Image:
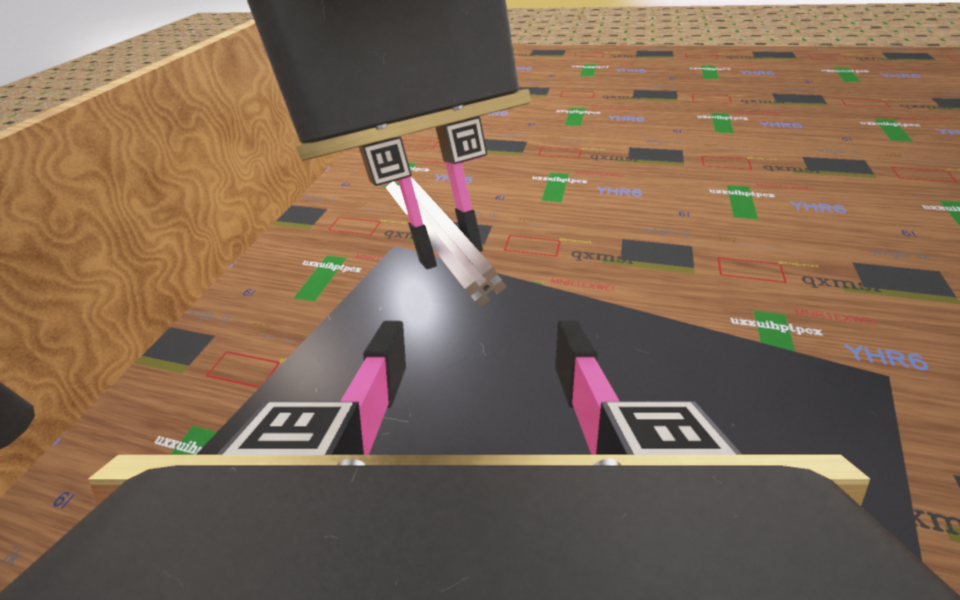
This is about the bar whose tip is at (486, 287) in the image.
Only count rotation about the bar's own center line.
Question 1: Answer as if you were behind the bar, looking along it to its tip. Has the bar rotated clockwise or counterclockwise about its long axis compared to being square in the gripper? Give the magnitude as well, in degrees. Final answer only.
Clockwise, 22.9°
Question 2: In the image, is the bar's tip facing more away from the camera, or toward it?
Toward
